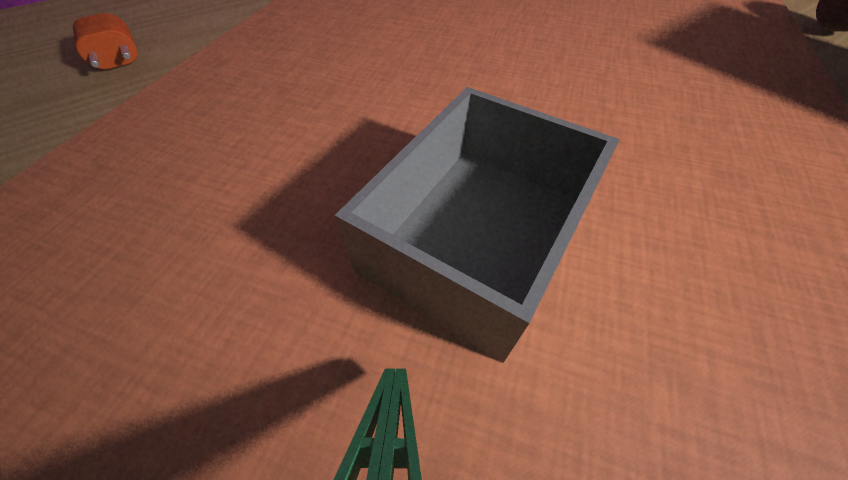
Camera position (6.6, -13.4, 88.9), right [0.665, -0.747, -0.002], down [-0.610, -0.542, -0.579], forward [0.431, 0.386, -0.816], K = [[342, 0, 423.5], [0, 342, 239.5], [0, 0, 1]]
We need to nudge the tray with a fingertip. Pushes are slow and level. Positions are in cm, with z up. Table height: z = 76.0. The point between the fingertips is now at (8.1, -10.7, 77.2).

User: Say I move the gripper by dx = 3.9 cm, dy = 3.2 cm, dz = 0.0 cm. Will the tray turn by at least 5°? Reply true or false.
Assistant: true
